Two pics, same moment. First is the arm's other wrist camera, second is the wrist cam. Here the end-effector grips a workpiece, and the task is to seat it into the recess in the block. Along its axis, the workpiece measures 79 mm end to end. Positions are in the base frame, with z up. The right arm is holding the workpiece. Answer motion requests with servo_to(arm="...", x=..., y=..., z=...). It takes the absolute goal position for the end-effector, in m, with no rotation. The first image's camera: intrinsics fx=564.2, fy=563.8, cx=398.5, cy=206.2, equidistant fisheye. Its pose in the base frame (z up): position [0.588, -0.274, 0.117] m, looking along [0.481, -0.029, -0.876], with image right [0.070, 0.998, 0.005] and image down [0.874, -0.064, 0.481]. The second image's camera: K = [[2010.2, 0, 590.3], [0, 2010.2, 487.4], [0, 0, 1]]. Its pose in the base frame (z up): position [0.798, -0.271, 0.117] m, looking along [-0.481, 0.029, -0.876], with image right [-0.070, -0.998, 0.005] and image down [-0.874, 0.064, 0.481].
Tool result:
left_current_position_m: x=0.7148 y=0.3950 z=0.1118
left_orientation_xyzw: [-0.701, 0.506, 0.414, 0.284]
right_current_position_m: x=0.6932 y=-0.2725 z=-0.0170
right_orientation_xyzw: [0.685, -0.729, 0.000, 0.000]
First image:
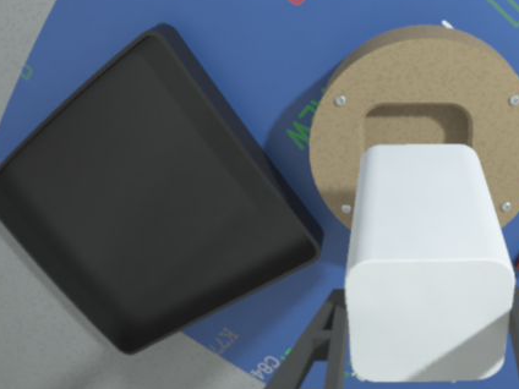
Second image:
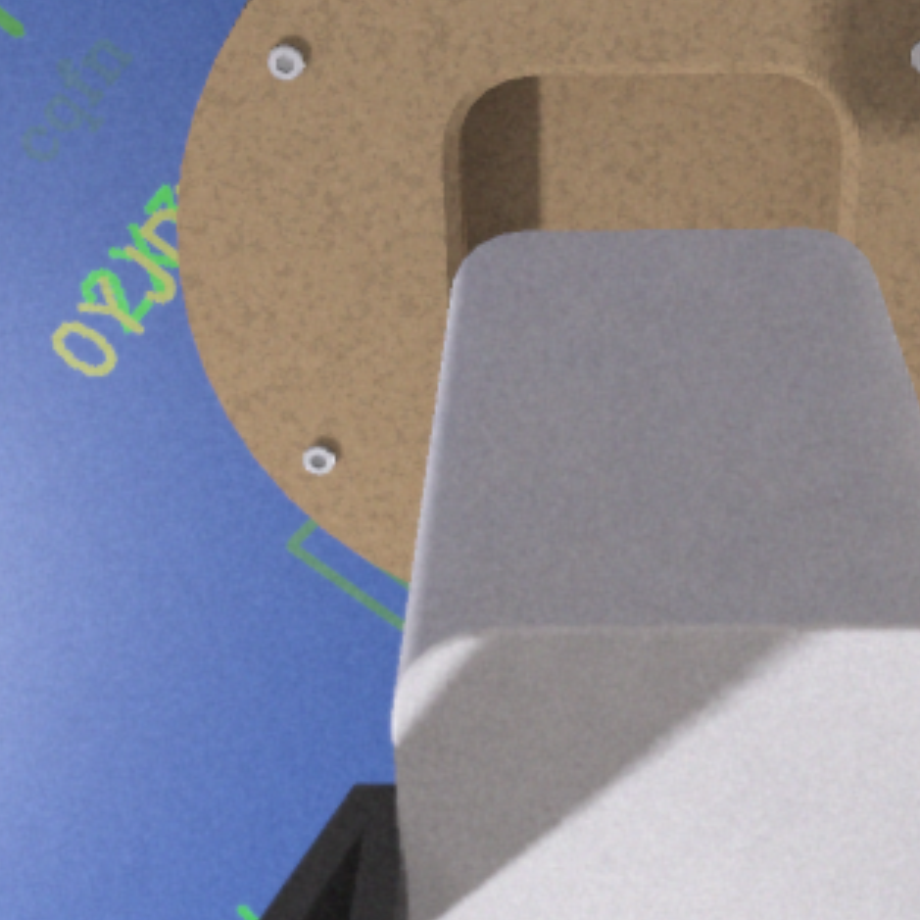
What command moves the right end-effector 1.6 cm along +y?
servo_to(arm="right", x=0.6932, y=-0.2565, z=-0.0170)
